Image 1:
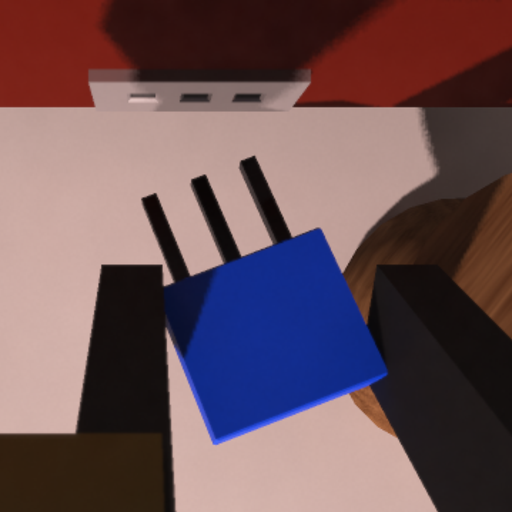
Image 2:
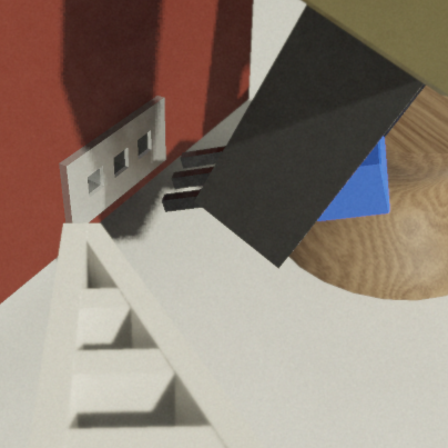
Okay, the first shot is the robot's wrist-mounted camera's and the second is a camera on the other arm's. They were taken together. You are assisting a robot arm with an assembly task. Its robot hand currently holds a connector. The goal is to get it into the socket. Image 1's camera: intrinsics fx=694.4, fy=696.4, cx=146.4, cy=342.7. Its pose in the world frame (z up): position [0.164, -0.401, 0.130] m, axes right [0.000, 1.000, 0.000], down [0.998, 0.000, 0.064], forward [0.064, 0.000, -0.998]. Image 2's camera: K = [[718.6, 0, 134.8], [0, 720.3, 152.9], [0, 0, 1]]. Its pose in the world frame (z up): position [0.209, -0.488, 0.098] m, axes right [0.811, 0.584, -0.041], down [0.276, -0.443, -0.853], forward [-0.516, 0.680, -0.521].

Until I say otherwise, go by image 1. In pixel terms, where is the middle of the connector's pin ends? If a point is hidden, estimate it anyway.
x=198, y=180
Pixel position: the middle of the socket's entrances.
x=195, y=97
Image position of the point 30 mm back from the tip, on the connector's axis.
x=276, y=360
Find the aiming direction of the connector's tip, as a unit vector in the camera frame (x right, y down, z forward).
[-0.36, -0.91, 0.22]
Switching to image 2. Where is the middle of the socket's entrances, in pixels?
x=121, y=162
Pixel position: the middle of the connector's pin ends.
x=174, y=180
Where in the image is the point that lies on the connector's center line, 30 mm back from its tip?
x=336, y=157
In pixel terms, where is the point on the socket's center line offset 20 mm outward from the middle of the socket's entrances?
x=208, y=193
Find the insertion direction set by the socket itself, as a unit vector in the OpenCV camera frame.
[-0.81, -0.28, 0.52]
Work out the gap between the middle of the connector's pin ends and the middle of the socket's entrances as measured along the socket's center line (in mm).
12.2 mm
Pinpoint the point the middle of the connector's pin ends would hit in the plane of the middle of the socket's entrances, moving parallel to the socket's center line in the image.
x=122, y=162
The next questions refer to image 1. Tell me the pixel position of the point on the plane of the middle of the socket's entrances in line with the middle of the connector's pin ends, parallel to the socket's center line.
x=198, y=98
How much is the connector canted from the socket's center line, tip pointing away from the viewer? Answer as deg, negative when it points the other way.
16
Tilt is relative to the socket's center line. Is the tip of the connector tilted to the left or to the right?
The tip is tilted to the left.
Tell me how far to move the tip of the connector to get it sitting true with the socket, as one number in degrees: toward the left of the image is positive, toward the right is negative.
-22°
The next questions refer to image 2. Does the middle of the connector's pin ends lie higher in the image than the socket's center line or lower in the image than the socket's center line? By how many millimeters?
higher, 0.1 mm
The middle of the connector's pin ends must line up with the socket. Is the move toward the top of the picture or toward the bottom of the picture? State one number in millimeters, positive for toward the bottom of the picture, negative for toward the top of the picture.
0.1
